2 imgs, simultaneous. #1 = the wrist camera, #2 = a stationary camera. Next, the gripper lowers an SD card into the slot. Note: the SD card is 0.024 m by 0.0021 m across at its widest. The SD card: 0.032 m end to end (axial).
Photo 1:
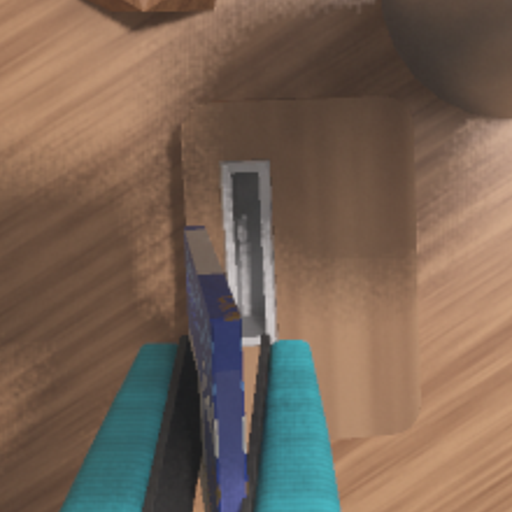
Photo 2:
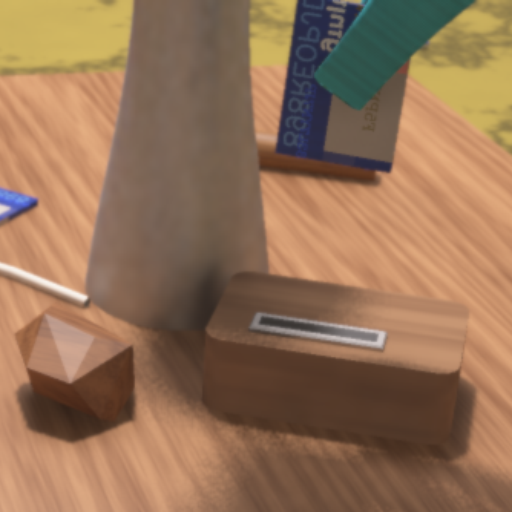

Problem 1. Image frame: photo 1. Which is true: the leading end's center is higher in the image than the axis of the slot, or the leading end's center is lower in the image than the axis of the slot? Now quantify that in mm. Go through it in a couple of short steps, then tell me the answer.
Leading end at (198, 335), slot at (249, 255)
Gap along the axis ≈ 40.1 mm
Pushed straight in, it lands at (224, 257)
Its miss has a component of 1.1 px down in the image
Scale that way ≈ 6.31 px/mm
Offset = 1.1 / 6.31 = 0.2 mm
Final answer: Lower, 0.2 mm
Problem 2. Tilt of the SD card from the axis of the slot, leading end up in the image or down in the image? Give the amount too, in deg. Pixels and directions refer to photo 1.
Up, 2 degrees
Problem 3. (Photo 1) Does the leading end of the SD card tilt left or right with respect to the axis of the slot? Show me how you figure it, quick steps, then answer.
Leading end at (198, 335)
30 mm back along its center line: (229, 470)
If it were straight, that would be at (156, 464)
The difference has a component of 71.8 px right
At about 14.32 px/mm, that's 71.8 / 14.32 = 5.0 mm
Its back end leans asin(5.0 / 30) = 10° that way, so its leading end points left
Final answer: Left
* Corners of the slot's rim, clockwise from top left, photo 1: (230, 173), (258, 171), (266, 336), (239, 337)
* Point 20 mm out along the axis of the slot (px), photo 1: (243, 287)
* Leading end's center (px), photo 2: (333, 162)
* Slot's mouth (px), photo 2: (318, 328)
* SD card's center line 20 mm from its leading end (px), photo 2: (348, 64)
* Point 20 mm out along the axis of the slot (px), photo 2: (326, 245)
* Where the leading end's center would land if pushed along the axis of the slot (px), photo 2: (316, 336)
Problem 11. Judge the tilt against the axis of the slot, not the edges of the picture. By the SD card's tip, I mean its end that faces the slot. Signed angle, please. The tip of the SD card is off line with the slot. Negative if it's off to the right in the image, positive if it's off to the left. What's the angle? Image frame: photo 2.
3°
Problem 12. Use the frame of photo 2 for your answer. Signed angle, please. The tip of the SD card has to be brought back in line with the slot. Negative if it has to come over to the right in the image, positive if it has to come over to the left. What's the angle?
-3°
